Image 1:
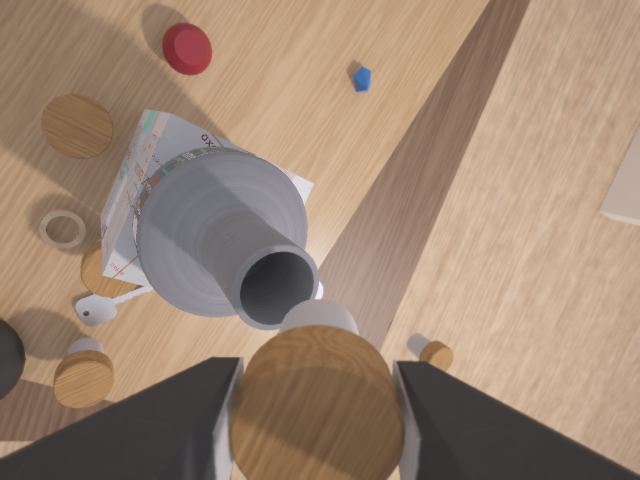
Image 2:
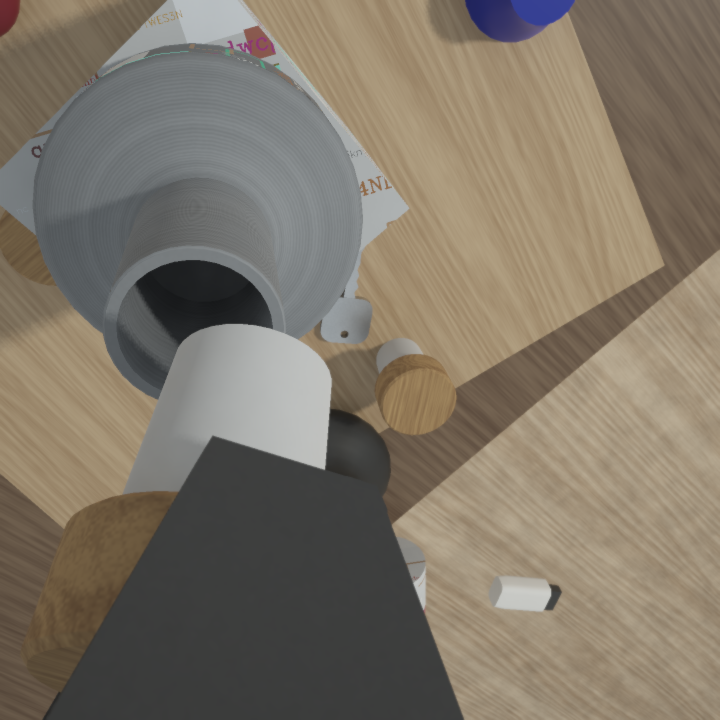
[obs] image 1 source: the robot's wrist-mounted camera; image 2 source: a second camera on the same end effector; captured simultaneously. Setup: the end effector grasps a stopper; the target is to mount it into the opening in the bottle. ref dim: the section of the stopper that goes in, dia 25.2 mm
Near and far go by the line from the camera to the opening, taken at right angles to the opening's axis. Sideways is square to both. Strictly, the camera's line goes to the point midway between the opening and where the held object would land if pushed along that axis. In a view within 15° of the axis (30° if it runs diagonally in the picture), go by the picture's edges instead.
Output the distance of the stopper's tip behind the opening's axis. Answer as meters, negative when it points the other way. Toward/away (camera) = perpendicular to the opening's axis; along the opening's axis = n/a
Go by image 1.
0.0092
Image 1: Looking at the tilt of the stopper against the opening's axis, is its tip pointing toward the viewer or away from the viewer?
Away
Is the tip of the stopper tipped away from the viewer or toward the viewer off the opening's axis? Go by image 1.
Away
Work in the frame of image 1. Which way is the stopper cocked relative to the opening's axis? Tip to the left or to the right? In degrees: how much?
Right, 19°
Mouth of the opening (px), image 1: [278, 289]
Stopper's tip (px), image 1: [318, 334]
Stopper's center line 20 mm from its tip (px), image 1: [317, 372]
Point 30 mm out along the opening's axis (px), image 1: [320, 332]
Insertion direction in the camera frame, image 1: [-0.46, -0.29, 0.84]
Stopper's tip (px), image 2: [253, 375]
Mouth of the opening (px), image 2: [196, 332]
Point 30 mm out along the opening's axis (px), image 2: [188, 430]
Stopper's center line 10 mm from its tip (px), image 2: [240, 433]
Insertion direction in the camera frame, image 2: [-0.16, -0.47, 0.87]
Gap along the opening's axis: 0.0193 m
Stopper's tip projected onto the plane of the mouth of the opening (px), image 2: [249, 319]
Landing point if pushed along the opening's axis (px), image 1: [292, 307]
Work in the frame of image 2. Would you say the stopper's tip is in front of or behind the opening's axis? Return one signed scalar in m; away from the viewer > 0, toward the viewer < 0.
-0.0025
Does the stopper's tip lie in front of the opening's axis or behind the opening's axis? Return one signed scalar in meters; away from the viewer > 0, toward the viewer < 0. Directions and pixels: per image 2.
-0.0025
